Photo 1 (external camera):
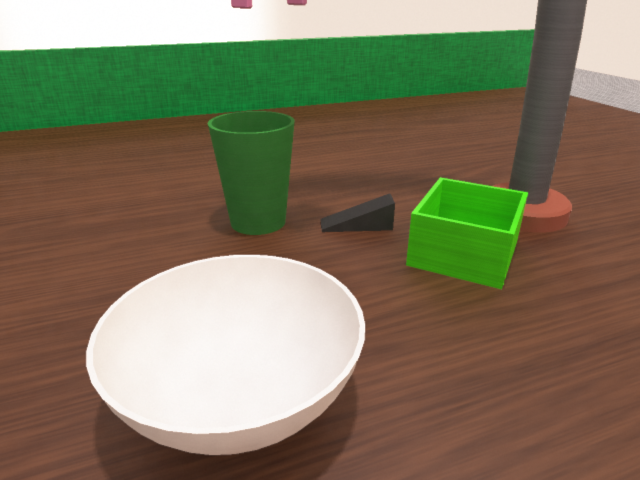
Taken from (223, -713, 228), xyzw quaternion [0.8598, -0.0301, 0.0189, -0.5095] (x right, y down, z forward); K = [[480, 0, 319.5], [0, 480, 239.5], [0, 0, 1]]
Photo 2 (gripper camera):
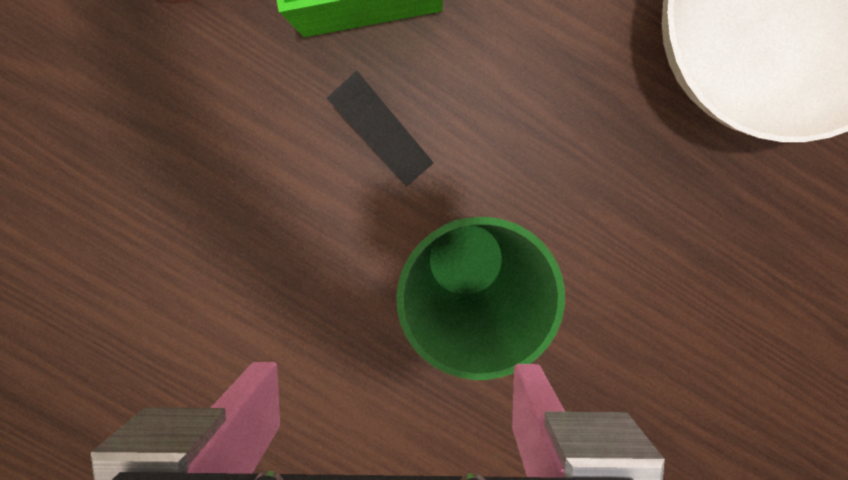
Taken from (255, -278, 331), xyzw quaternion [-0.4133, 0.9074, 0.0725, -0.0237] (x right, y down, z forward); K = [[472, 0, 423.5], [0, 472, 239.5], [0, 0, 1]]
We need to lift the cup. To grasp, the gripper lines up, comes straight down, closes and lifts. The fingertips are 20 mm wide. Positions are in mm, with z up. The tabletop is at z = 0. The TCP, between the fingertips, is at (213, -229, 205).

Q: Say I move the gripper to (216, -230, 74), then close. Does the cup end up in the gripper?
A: Yes

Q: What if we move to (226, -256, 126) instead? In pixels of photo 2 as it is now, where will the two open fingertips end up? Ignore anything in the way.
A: (361, 251) and (511, 252)
